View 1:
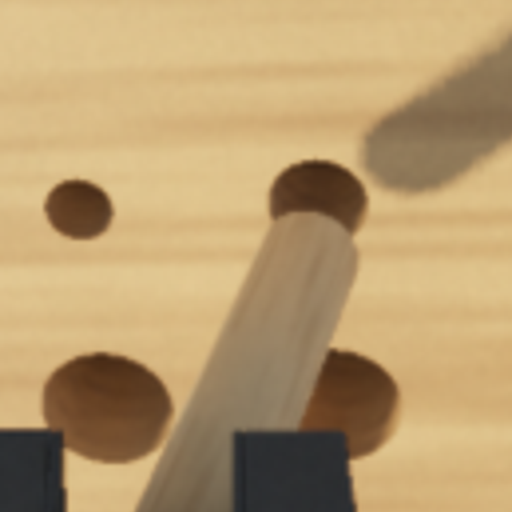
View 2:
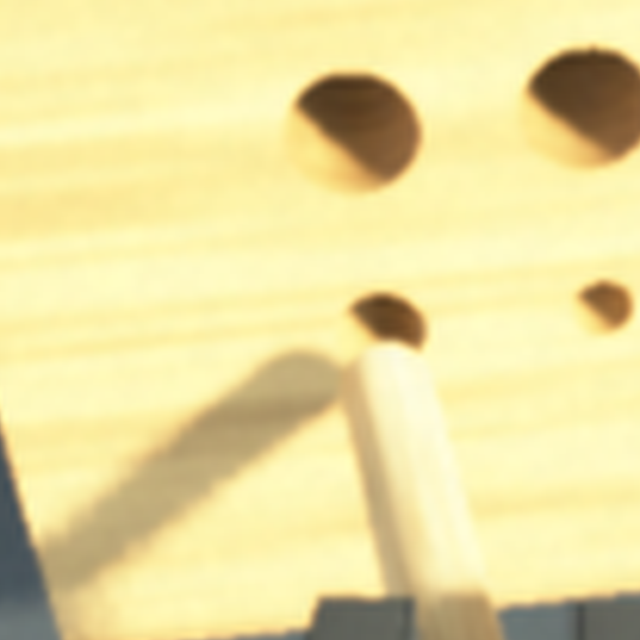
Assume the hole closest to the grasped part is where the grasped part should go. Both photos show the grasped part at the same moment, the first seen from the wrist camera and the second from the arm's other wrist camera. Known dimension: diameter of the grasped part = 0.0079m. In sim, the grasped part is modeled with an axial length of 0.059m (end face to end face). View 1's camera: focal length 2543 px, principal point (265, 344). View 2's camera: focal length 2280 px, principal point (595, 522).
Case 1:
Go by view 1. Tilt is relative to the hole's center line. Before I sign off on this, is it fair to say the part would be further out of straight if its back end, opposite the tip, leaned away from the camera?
No
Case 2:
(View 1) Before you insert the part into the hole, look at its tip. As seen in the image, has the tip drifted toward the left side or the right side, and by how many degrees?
The right side, 7 degrees
